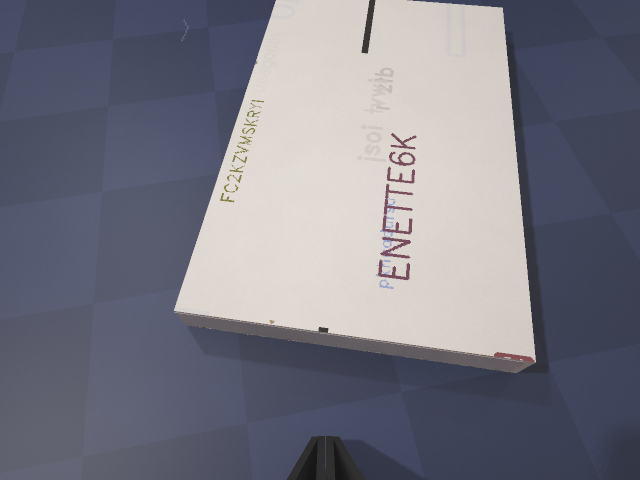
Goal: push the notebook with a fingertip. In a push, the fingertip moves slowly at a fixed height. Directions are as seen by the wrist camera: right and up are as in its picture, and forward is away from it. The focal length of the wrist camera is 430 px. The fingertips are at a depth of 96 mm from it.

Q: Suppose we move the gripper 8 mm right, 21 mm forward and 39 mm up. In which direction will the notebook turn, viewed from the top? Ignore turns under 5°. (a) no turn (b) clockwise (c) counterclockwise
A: a

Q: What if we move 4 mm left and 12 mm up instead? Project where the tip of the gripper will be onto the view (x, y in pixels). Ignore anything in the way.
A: [307, 405]

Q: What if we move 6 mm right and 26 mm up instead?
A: [351, 341]

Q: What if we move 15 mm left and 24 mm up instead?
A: [257, 354]
